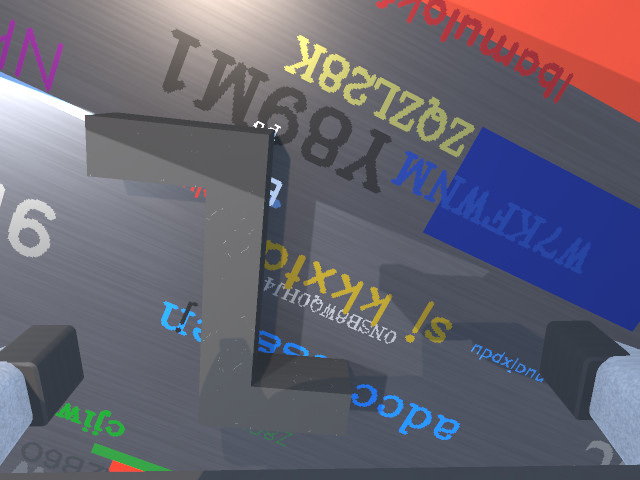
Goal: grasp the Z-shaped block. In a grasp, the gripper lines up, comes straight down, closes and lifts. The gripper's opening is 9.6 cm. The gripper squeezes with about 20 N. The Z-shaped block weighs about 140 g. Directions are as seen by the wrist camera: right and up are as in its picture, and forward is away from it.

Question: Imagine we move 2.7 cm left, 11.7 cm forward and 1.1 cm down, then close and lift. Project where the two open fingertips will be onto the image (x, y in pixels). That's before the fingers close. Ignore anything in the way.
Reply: (152, 315) and (361, 314)

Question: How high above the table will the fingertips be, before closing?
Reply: 1.5 cm

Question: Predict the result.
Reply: It's held firmly, and lifts cleanly.

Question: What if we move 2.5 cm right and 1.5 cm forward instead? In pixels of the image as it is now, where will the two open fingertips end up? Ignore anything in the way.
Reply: (216, 337) and (614, 334)

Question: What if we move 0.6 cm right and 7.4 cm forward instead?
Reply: (201, 303) and (463, 301)
